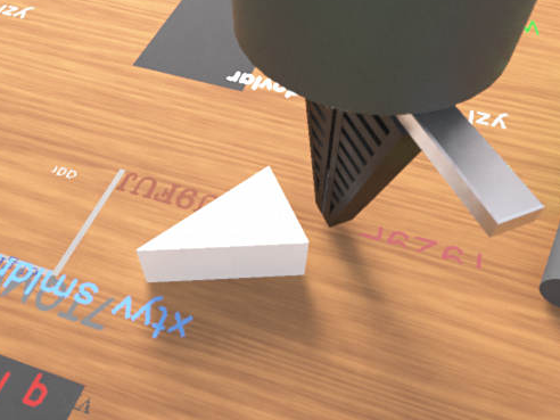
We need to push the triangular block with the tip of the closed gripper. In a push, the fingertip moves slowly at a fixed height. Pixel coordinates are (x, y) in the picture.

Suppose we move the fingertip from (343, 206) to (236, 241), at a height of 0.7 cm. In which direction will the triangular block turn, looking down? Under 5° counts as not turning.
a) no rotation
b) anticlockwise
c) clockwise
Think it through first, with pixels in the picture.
In the picture, it goes mostly left.
The center of mass is at (240, 235). Projected to the push's height, it's at (240, 240).
The push's line passes through the center of mass.
Pushing left, through the center of mass, slides it with almost no turn.
Answer: a
